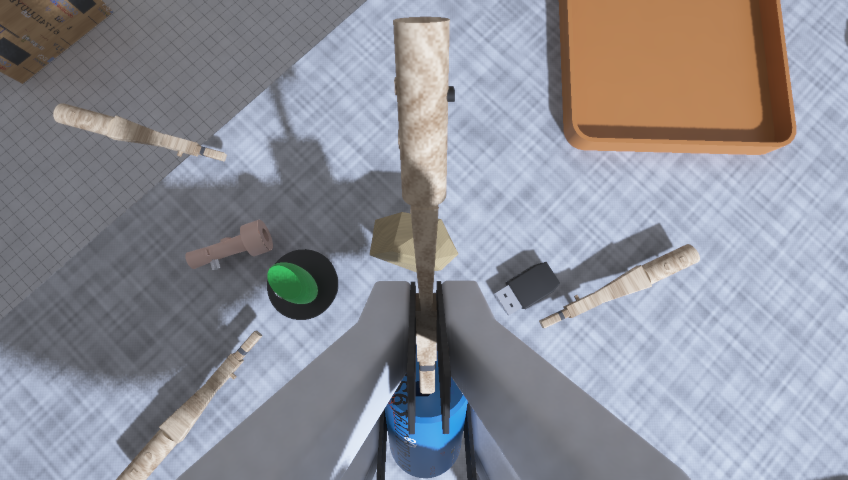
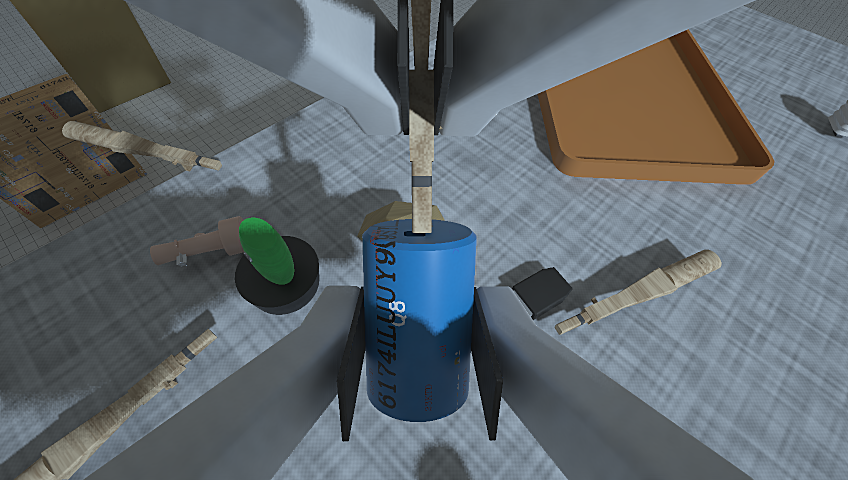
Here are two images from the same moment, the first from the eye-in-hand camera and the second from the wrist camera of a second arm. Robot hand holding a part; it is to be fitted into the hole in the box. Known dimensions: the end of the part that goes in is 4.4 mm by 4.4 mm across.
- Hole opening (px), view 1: x=421, y=388
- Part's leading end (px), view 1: x=427, y=387
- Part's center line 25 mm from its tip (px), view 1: x=426, y=326
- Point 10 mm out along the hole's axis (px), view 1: x=421, y=370
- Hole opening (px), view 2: x=414, y=233
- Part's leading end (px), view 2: x=421, y=231
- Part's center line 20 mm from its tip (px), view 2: x=421, y=140
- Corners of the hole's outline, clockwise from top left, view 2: x=404, y=231, x=425, y=231, x=425, y=236, x=403, y=236
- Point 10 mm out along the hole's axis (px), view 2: x=415, y=189
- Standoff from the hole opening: 0 mm
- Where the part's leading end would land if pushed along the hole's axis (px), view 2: x=421, y=233
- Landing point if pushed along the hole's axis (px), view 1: x=427, y=387

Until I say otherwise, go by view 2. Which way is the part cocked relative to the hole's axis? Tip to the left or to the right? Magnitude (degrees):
1° right

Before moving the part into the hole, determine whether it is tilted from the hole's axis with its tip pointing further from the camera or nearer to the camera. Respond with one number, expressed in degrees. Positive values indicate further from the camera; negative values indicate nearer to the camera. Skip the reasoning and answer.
-6

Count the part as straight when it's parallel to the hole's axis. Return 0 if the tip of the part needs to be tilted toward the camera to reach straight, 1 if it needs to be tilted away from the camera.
1

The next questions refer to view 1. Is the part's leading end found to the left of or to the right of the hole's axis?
Right
